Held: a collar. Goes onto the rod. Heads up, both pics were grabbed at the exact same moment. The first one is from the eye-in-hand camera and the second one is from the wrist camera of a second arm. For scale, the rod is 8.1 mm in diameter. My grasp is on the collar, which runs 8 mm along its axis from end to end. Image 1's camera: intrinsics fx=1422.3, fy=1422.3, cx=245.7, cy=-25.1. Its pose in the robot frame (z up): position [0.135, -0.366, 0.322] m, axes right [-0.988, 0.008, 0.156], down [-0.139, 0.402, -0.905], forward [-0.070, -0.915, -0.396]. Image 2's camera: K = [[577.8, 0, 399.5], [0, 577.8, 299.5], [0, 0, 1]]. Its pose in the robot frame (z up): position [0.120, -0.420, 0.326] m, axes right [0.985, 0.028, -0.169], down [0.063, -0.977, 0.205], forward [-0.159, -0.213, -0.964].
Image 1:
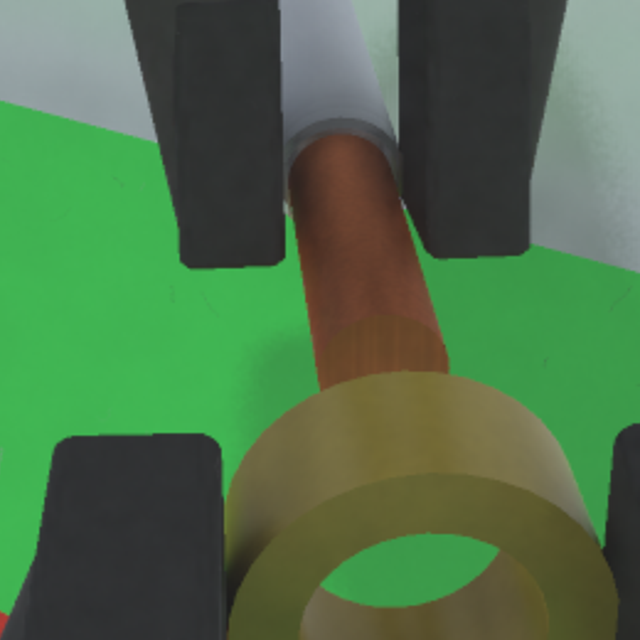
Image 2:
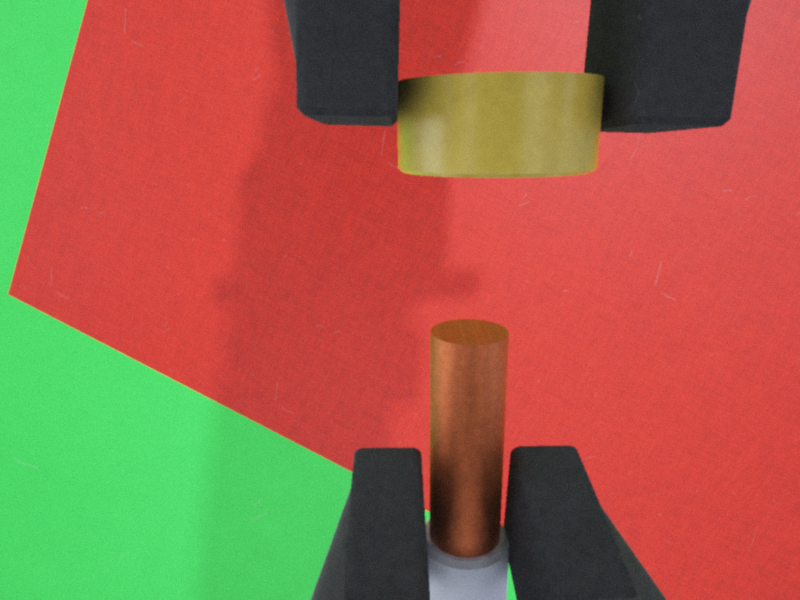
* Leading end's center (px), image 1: (399, 517)
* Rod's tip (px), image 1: (383, 371)
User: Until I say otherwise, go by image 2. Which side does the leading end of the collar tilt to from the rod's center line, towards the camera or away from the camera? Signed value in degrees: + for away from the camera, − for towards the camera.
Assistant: 0.0
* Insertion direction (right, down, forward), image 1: [-0.05, -0.33, 0.94]
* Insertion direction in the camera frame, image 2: [0.01, 0.96, 0.28]
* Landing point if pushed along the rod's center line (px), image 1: (359, 328)
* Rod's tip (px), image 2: (469, 331)
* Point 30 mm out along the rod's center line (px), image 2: (477, 11)
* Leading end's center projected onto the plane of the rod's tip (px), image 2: (488, 341)
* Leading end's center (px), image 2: (494, 170)
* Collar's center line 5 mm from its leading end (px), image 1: (415, 593)
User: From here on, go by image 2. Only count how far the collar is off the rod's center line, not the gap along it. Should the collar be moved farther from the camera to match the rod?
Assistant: Yes
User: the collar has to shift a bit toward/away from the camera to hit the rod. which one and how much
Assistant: away, 3 mm
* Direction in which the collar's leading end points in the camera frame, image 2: [0.01, 0.96, 0.28]
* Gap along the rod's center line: 16 mm
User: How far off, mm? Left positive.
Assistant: -2 mm
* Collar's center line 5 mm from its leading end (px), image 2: (497, 112)
